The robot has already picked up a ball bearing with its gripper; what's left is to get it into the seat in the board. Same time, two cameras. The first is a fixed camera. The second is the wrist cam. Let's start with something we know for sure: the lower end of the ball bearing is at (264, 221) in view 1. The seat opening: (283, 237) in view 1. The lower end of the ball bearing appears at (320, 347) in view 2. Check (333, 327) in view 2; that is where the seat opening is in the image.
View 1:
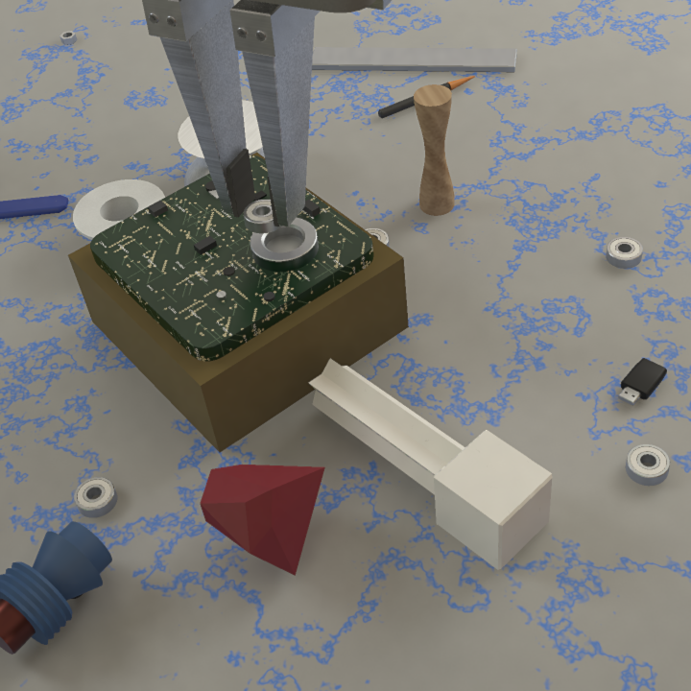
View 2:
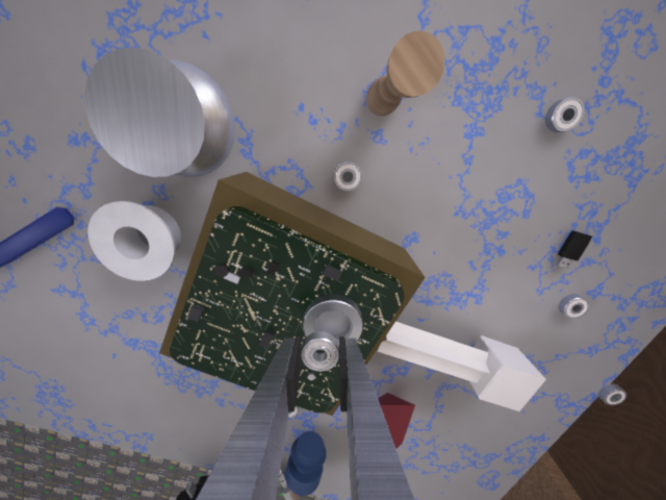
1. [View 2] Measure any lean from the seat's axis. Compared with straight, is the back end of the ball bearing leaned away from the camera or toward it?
Toward the camera
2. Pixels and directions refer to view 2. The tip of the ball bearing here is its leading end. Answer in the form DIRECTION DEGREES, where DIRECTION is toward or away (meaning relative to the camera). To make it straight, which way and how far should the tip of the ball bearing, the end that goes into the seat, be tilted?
toward 3
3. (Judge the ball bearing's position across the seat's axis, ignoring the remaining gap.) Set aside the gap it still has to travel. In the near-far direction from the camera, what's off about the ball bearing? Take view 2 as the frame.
It's too far from the camera.
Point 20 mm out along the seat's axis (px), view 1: (277, 204)
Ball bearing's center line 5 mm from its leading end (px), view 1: (263, 212)
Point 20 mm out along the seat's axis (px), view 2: (332, 353)
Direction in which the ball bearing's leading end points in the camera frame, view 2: [0.00, -0.29, 0.96]
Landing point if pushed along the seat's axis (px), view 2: (321, 333)
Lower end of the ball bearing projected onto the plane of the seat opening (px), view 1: (268, 240)
